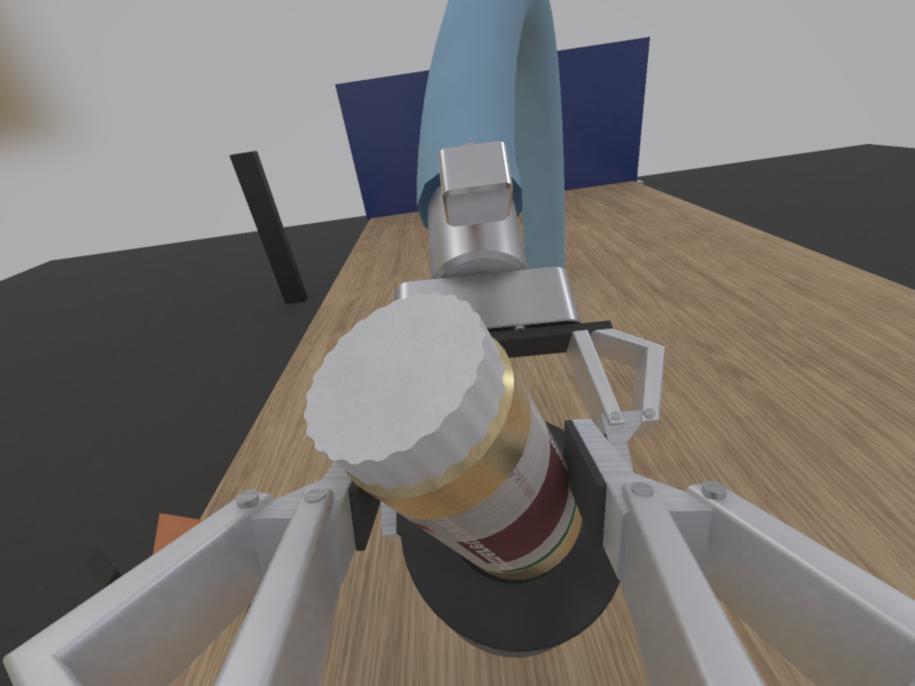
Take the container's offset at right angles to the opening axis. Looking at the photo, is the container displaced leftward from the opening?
No
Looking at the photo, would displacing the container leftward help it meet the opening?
Yes
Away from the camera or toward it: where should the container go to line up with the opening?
Away from it
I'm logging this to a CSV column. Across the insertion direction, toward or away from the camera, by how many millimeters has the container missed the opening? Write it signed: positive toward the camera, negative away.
4
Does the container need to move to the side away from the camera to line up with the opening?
Yes
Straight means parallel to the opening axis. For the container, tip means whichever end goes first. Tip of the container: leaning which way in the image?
Right
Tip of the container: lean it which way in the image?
Left
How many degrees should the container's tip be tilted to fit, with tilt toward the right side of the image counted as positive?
-20°
